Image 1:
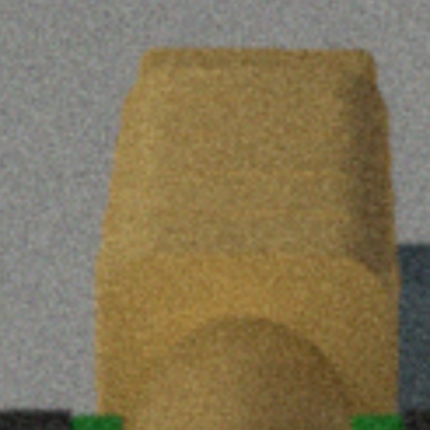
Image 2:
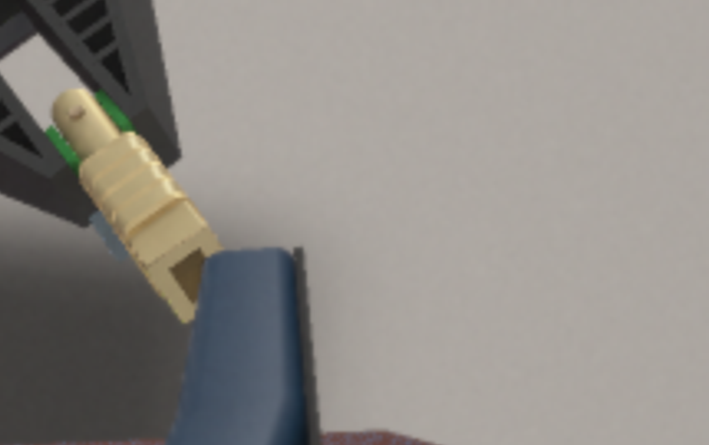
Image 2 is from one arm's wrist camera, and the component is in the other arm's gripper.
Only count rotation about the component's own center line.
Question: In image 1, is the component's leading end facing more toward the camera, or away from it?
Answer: away
